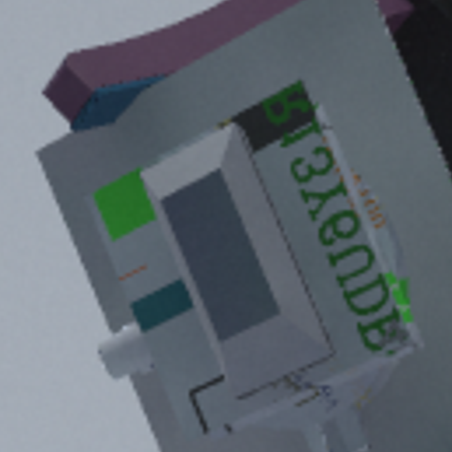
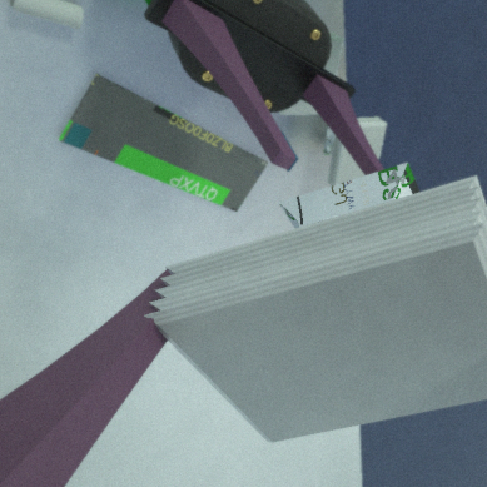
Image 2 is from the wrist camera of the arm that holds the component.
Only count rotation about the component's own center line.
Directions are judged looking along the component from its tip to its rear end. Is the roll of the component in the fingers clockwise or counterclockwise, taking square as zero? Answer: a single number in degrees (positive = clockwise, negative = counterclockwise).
20
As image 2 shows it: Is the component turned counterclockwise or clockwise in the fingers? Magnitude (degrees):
Counterclockwise, 20 degrees
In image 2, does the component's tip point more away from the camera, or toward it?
Away
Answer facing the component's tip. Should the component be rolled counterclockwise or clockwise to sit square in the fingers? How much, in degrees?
Counterclockwise, 20 degrees
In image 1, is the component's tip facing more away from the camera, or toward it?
Toward
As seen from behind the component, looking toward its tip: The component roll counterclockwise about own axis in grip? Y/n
Yes
